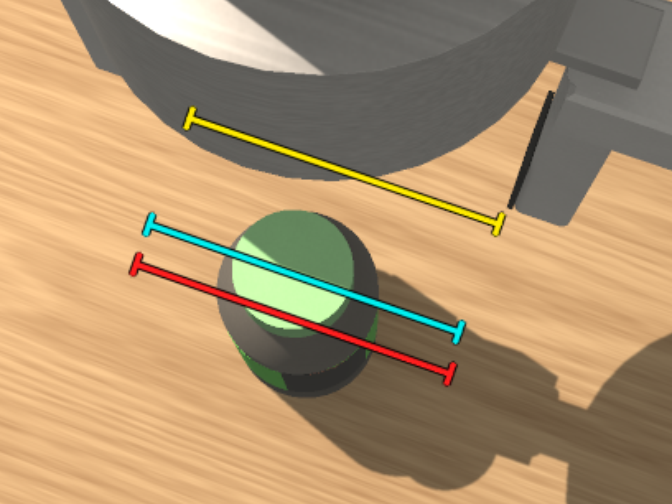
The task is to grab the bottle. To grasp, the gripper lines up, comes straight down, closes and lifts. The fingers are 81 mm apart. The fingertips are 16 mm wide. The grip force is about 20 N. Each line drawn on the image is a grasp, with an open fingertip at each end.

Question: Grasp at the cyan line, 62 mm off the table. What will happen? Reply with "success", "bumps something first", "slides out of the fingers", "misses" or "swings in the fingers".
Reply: success
